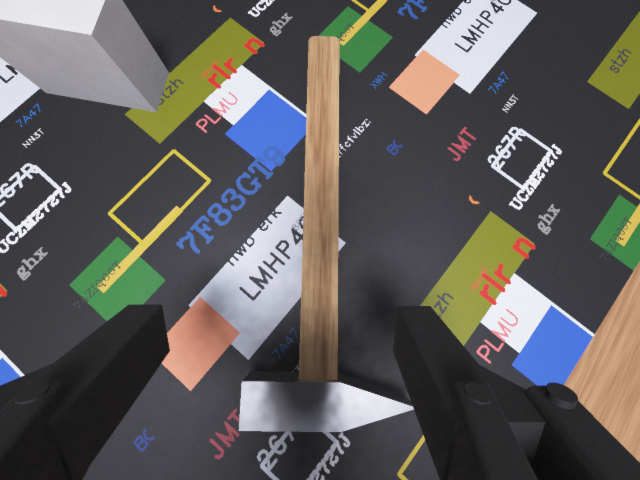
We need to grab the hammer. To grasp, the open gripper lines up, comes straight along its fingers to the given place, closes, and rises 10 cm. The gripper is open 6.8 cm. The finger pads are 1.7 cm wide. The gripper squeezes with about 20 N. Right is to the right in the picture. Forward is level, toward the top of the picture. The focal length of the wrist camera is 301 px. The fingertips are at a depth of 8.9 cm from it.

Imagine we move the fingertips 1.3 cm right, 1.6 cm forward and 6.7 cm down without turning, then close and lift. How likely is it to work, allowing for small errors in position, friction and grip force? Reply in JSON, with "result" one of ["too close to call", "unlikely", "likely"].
{"result": "likely"}
